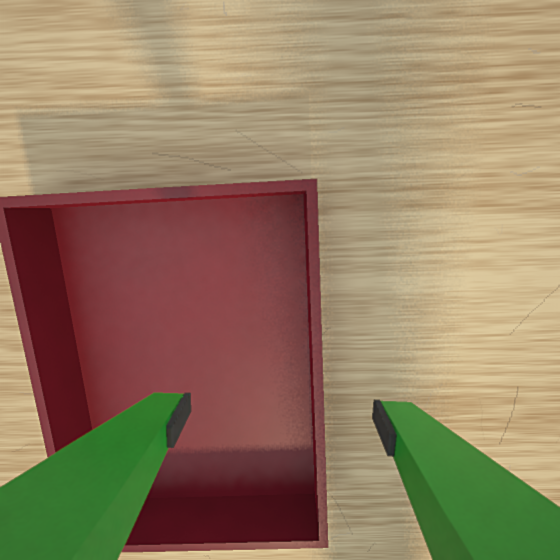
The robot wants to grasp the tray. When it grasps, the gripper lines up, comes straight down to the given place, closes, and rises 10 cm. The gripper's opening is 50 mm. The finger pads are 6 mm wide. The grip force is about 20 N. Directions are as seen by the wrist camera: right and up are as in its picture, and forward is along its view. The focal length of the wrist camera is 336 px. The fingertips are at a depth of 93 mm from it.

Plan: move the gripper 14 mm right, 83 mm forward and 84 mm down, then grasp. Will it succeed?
No

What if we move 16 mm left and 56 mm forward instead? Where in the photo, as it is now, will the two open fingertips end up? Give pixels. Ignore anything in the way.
(189, 355) and (301, 359)
